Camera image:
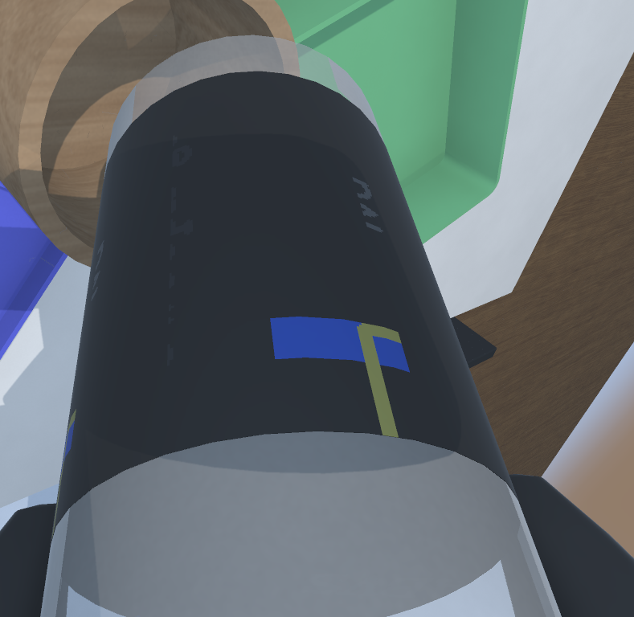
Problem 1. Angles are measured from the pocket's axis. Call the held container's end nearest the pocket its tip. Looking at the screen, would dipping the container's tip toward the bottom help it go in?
Yes
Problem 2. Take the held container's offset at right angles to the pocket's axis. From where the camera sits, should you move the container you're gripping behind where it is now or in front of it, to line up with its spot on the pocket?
In front
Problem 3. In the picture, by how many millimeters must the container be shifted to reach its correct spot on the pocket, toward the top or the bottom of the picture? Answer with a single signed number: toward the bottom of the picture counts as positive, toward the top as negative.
+3.8 mm
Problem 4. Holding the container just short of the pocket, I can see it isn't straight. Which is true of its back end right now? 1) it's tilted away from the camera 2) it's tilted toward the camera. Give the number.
2
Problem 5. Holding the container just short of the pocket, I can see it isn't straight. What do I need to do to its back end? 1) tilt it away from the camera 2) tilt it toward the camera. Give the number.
1
